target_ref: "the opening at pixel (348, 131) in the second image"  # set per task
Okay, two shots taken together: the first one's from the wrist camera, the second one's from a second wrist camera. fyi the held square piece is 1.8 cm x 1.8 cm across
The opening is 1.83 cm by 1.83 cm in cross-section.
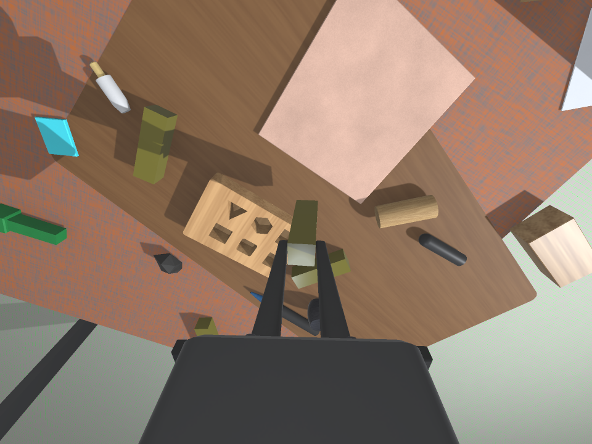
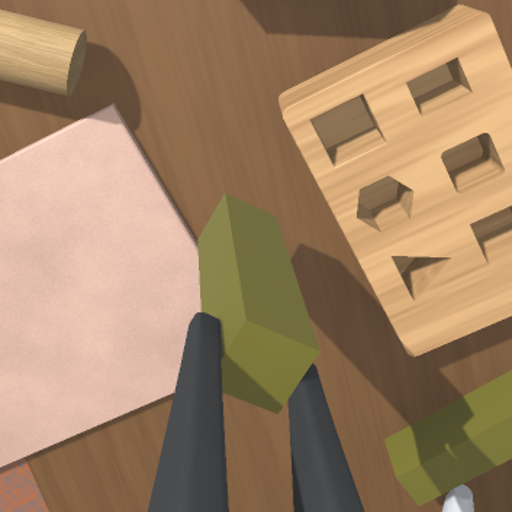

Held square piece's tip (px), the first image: [306, 209]
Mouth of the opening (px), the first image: [287, 240]
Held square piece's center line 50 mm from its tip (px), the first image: [302, 244]
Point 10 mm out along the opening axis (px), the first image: [286, 246]
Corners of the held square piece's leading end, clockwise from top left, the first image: [296, 199], [317, 200], [317, 219], [296, 218]
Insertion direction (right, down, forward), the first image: [0.03, -0.50, 0.87]
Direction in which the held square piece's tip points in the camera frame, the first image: [0.10, -0.52, 0.85]
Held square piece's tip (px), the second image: [236, 228]
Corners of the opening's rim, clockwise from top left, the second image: [310, 120], [363, 94], [386, 142], [334, 167]
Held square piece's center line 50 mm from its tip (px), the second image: [256, 333]
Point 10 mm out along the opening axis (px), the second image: [355, 142]
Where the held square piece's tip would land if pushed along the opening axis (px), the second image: [236, 208]
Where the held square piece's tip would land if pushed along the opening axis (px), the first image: [306, 202]
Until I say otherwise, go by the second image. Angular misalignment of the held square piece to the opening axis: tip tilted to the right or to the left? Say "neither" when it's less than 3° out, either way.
Left
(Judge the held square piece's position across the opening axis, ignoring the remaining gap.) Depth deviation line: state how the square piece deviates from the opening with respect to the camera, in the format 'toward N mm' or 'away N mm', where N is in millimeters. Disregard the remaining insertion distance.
away 16.6 mm
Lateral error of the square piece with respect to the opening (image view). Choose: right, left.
Left
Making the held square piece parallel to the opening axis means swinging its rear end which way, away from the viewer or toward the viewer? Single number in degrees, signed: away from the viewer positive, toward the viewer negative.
-1.1
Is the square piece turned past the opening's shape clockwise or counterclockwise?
counterclockwise
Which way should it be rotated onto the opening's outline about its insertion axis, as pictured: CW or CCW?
CW
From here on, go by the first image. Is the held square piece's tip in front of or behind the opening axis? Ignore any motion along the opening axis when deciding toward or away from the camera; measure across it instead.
In front
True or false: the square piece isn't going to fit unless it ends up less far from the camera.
False
